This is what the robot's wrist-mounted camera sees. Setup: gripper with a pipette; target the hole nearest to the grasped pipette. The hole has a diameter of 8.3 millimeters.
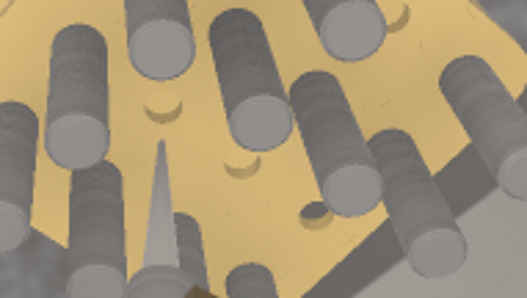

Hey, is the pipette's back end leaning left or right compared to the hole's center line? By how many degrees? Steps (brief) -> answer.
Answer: Tip at [161, 142]
30 mm back along its center line: [161, 227]
If it were straight, that would be at [171, 228]
The difference has a component of 10.1 px left
At about 5.48 px/mm, that's 10.1 / 5.48 = 1.8 mm
Its back end leans asin(1.8 / 30) = 3° that way, so its tip points right
Answer: 3 degrees left
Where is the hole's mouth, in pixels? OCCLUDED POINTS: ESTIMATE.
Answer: [163, 107]
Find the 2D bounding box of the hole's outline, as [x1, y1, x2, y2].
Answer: [144, 90, 182, 123]
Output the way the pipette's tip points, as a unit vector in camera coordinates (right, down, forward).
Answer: [0.00, -0.44, 0.90]
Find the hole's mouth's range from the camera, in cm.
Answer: 23.0 cm
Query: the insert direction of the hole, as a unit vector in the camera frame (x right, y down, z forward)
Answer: [-0.06, -0.45, 0.89]
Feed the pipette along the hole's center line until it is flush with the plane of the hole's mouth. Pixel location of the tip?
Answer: [158, 114]
